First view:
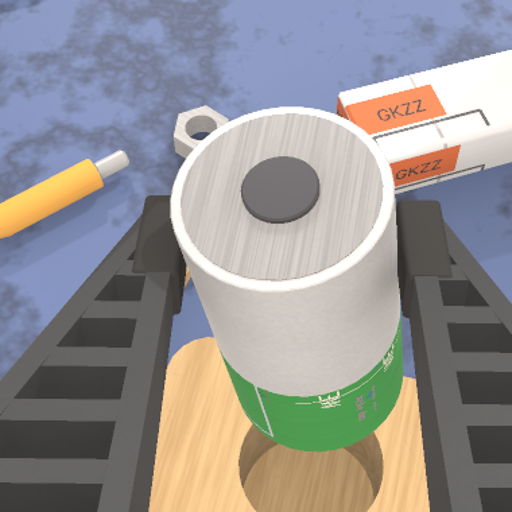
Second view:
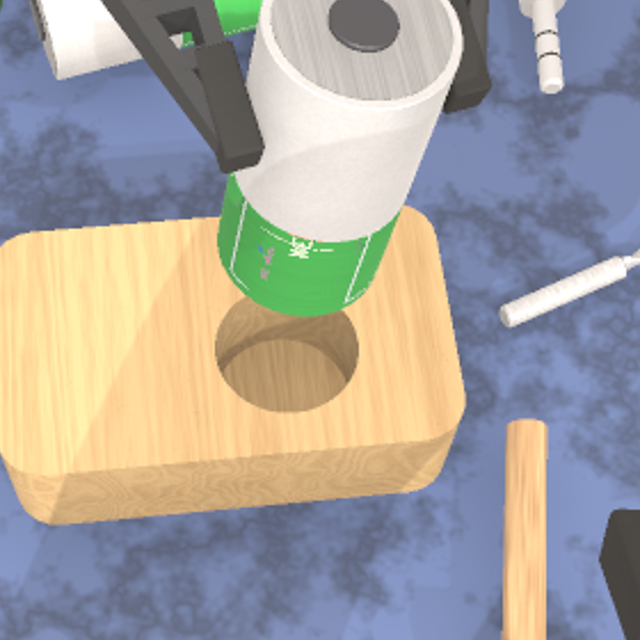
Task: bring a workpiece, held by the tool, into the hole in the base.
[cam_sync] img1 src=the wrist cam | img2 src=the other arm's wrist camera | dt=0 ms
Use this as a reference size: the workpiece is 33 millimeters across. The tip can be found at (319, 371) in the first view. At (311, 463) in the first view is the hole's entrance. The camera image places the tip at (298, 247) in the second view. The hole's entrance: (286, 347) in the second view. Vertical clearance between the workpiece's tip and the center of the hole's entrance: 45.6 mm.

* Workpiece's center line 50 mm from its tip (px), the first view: (289, 233)
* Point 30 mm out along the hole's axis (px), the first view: (315, 412)
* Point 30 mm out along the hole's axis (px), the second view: (292, 280)
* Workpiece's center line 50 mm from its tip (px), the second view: (348, 73)
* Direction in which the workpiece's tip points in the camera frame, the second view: [-0.14, 0.39, 0.91]
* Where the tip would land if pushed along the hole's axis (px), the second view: (288, 354)
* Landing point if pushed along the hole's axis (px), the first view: (311, 455)
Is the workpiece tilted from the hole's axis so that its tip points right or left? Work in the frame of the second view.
Left
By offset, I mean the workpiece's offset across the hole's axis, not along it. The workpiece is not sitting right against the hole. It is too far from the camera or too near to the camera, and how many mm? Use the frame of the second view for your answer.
Too near to the camera, by 2 mm.
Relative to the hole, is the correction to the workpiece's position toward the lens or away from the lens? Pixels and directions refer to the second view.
Away from the lens
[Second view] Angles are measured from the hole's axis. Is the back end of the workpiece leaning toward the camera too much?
No
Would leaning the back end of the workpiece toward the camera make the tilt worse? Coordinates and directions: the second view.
No
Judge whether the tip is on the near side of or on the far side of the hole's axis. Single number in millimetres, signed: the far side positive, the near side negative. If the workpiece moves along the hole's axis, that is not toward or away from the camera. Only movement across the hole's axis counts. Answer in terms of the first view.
+2
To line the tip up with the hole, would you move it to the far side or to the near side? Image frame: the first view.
Near side
